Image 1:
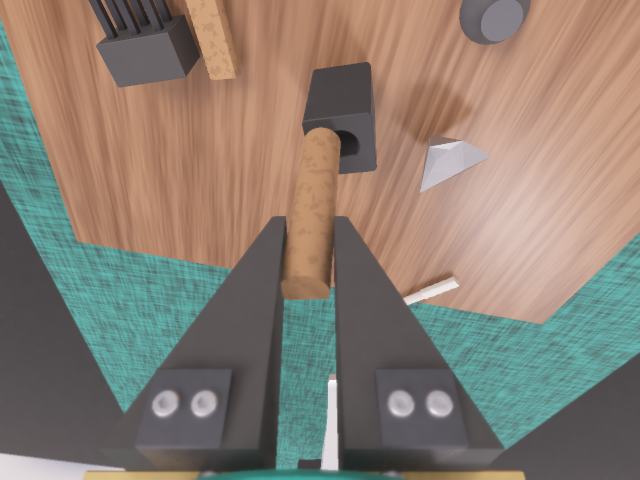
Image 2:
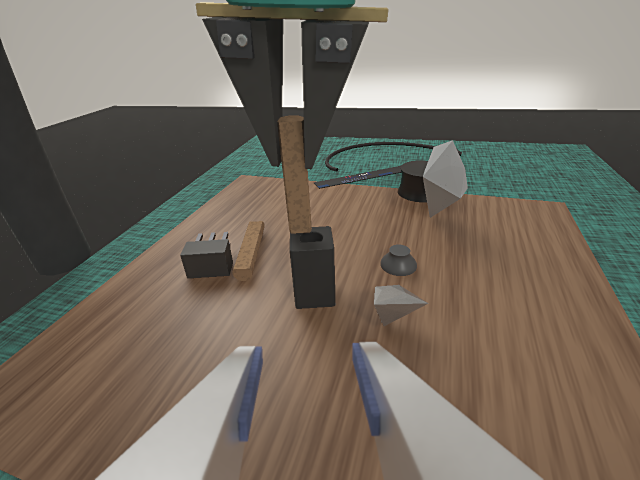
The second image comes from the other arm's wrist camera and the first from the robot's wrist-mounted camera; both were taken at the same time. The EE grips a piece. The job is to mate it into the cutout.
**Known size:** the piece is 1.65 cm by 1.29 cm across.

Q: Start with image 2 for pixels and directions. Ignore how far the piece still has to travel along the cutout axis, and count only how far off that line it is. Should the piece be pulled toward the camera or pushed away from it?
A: pulled
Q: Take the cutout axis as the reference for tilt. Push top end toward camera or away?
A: away
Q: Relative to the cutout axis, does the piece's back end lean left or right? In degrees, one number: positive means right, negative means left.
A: 0
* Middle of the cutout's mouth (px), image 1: (340, 147)
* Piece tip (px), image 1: (322, 143)
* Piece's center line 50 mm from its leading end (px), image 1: (312, 224)
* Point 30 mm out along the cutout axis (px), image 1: (337, 187)
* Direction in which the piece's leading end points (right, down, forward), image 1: [0.07, -0.74, 0.66]
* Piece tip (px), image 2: (300, 229)
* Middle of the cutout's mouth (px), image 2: (311, 237)
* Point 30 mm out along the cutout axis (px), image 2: (308, 200)
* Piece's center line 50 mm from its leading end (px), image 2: (294, 165)
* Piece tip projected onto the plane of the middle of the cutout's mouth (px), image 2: (300, 234)
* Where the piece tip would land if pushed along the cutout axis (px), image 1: (322, 138)
